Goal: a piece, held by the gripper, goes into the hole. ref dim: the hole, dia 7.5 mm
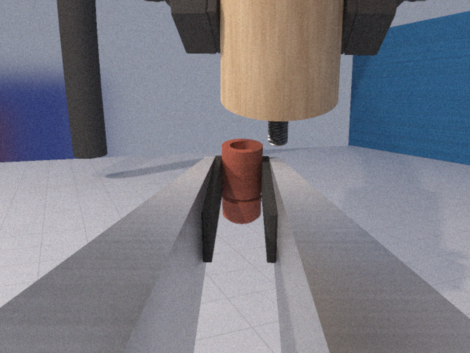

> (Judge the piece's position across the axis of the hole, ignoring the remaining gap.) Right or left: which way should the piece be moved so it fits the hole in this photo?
left

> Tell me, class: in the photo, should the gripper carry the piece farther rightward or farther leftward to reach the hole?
It should carry it farther leftward.

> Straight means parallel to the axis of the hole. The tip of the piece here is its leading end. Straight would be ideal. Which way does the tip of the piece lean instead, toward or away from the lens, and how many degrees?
Away from the lens, 8°
